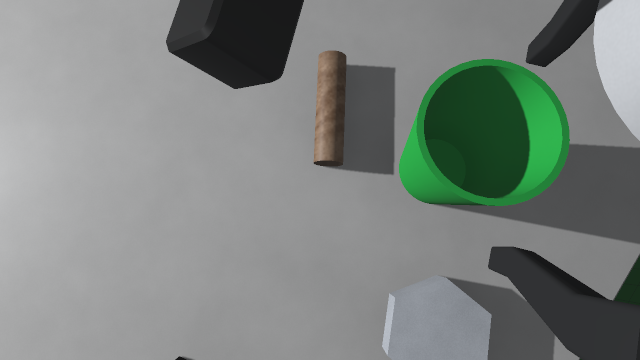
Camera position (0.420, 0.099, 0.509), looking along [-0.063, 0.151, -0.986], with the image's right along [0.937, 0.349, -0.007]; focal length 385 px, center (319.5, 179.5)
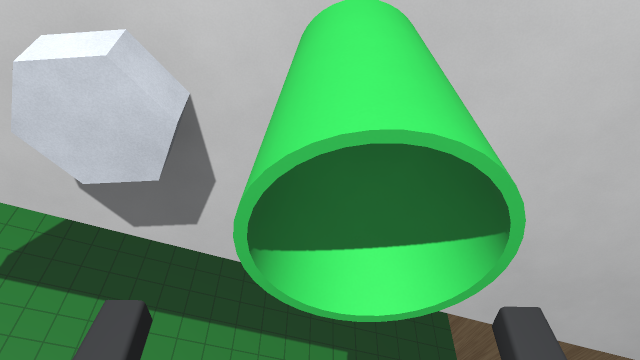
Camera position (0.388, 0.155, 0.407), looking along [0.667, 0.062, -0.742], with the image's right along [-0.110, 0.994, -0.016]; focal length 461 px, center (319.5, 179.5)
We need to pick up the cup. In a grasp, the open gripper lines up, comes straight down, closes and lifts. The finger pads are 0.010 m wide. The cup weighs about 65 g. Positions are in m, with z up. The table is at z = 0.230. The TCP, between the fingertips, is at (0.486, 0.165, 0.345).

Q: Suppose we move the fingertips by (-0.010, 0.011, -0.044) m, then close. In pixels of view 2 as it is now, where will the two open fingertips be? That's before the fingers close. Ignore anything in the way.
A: (223, 167) and (503, 171)

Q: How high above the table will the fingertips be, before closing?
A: 0.071 m

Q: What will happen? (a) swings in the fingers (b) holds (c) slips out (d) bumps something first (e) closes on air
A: b

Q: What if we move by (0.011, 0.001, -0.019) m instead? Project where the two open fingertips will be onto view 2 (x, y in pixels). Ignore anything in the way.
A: (175, 275) and (466, 279)
